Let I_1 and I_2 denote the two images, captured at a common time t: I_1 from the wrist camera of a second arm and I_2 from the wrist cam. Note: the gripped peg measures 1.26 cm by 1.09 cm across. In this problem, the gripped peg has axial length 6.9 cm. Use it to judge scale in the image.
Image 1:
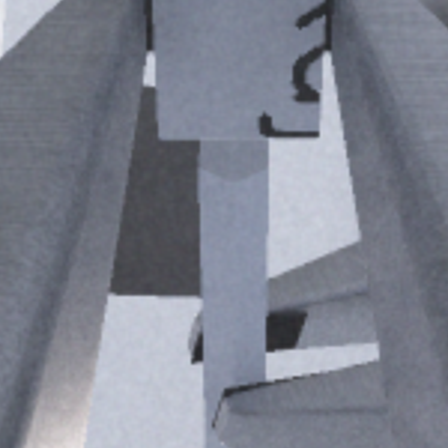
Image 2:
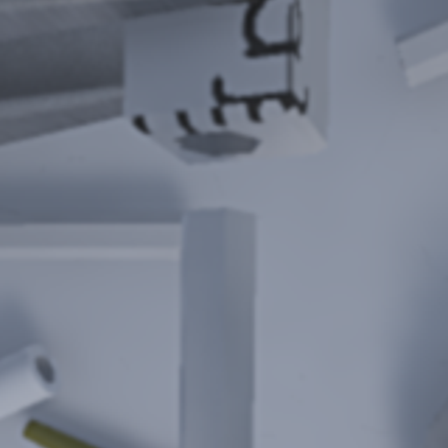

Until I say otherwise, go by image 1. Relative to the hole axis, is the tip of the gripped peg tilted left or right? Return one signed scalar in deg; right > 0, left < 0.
0.0

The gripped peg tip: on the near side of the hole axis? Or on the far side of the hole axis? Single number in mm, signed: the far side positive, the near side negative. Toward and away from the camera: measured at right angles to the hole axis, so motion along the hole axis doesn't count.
0
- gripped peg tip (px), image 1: (234, 152)
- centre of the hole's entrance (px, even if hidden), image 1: (237, 94)
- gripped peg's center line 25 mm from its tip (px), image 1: (234, 267)
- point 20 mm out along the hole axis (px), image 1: (237, 193)
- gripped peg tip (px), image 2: (218, 216)
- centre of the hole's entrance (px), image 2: (219, 144)
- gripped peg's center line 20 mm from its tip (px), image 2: (216, 342)
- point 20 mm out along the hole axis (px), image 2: (217, 271)
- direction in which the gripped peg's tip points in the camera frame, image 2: [0.01, -1.00, -0.01]
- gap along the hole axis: 11 mm
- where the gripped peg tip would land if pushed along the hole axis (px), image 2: (219, 145)
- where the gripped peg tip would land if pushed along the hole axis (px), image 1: (233, 95)

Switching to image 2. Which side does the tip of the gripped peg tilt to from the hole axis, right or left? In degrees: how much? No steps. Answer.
0.1° left
